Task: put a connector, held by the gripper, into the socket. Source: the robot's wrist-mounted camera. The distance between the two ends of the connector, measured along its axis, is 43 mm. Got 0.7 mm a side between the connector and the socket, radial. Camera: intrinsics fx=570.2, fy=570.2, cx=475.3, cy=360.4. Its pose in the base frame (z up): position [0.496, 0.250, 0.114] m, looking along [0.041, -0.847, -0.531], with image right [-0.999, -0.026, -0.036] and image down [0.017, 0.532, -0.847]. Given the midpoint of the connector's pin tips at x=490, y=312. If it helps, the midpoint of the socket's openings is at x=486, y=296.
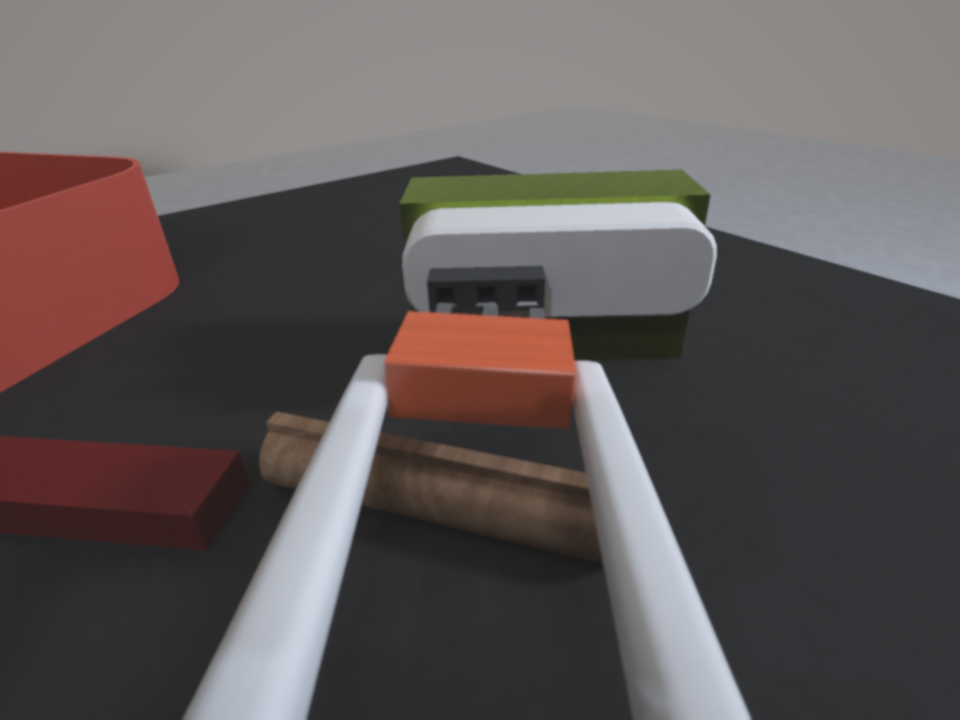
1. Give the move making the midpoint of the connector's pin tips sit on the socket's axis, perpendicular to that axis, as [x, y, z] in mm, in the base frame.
[1.5, 0.0, -3.6]
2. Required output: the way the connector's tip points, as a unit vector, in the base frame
[-0.05, -1.00, -0.08]
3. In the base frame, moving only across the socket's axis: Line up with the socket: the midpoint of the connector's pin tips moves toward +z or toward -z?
-z
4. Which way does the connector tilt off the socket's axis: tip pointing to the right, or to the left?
Right
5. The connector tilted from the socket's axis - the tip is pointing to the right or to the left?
Right
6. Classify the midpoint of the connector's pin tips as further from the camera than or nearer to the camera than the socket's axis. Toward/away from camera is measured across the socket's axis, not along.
Nearer
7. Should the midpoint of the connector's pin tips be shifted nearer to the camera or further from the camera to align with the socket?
Further
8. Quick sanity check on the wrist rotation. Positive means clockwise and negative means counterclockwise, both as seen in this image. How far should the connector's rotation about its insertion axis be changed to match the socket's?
-3°
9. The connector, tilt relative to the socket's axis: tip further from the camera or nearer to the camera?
Further
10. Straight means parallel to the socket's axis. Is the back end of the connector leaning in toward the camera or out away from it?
toward
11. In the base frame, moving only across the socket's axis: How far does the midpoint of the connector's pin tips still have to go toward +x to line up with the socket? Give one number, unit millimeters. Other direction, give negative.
1.5
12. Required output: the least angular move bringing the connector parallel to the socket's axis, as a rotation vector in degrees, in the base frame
[-4, 0, 3]
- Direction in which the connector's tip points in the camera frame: [0.08, -0.47, 0.88]
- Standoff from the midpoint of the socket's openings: 17.1 mm
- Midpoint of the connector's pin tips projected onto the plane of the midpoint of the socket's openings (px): x=490, y=284
